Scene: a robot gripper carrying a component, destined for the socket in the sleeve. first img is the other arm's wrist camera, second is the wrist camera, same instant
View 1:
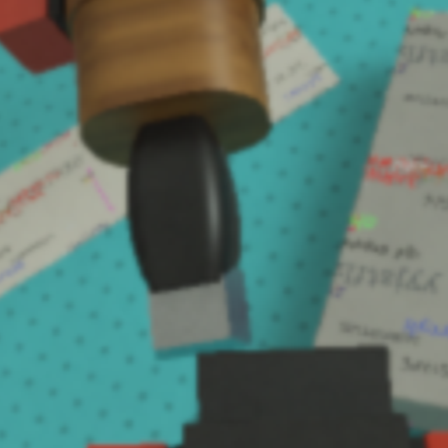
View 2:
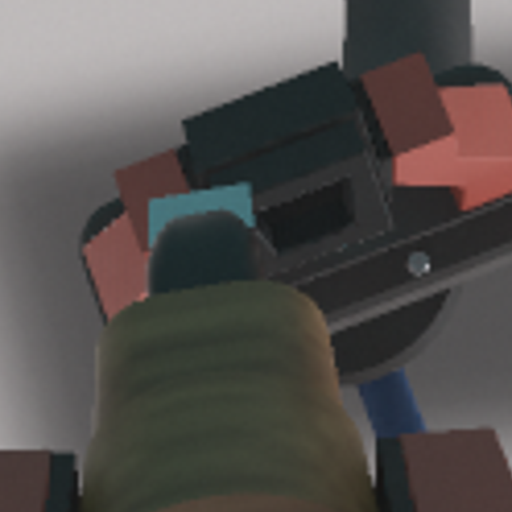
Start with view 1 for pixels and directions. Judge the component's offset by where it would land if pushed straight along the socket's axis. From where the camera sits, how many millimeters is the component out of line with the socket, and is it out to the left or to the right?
11.8 mm, to the left
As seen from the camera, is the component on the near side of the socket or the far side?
far
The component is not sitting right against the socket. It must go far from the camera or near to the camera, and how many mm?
Near to the camera, by 11.1 mm.
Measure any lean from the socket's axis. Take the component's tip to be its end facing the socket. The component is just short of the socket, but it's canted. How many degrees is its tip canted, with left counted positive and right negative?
-5°
